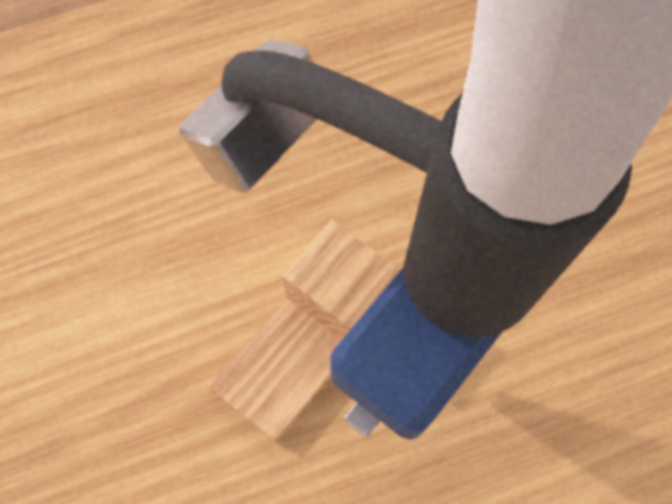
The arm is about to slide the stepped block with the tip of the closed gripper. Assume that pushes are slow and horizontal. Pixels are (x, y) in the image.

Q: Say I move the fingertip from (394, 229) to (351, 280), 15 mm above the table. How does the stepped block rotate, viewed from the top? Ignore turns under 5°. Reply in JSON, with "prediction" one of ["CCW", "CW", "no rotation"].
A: {"prediction": "no rotation"}
